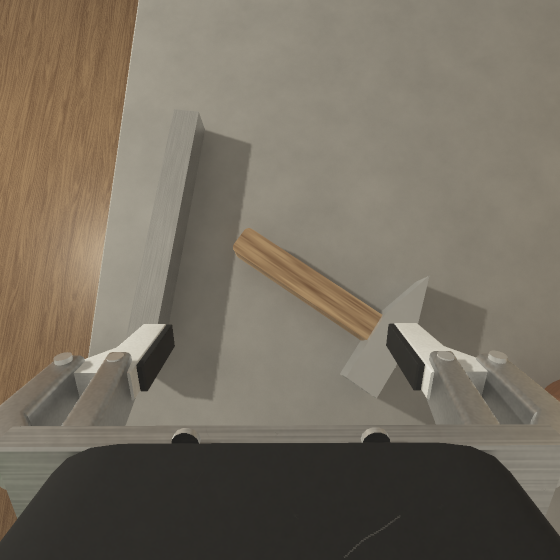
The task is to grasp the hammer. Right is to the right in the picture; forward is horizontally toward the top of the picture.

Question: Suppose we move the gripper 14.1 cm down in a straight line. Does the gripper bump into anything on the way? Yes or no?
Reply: No
